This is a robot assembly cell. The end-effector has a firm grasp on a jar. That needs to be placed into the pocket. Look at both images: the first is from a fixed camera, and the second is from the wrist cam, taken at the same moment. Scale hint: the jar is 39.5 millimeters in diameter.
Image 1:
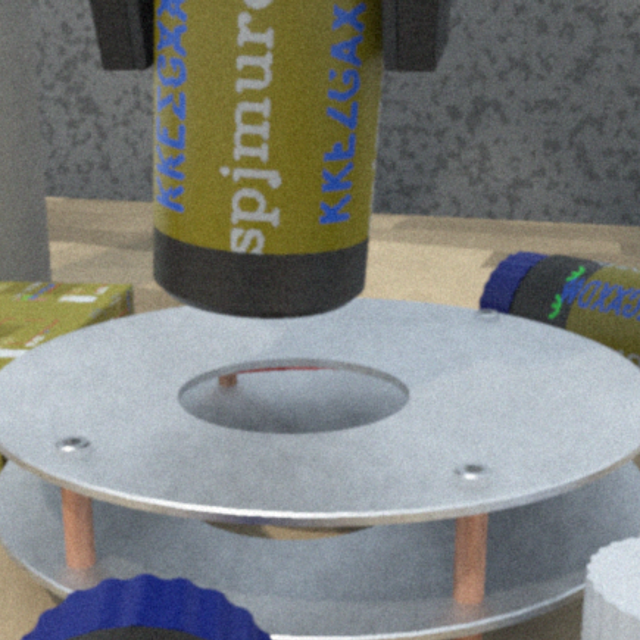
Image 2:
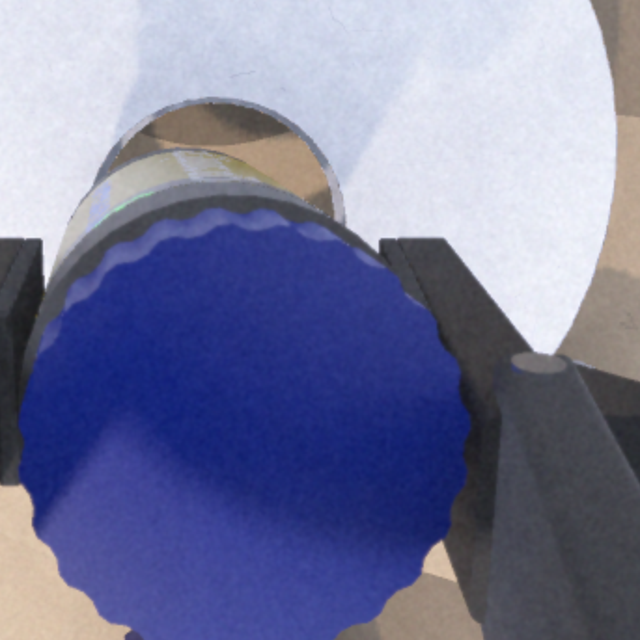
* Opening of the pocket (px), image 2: (215, 228)
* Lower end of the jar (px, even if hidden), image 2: (184, 271)
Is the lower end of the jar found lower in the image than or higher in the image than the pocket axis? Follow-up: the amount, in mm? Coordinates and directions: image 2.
Lower, 5.6 mm
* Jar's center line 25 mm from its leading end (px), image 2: (194, 300)
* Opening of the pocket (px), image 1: (293, 392)
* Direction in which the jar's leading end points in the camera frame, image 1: [-0.06, 0.93, 0.36]
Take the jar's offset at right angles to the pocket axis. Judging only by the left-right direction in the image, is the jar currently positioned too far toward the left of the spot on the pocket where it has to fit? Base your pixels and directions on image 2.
Yes
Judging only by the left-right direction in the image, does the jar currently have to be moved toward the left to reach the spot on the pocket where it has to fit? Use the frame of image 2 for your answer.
No
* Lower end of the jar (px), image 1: (259, 287)
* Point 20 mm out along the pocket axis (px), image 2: (215, 235)
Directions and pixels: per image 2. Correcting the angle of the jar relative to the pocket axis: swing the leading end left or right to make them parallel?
Right
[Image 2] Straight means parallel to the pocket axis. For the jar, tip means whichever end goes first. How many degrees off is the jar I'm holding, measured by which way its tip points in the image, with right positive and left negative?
-5°
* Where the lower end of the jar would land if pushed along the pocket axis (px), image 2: (187, 260)
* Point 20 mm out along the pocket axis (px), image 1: (292, 293)
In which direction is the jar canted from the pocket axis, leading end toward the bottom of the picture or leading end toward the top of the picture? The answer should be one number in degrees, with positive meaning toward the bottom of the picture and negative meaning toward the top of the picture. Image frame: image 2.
-4
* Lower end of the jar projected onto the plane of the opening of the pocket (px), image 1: (261, 399)
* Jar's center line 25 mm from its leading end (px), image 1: (265, 153)
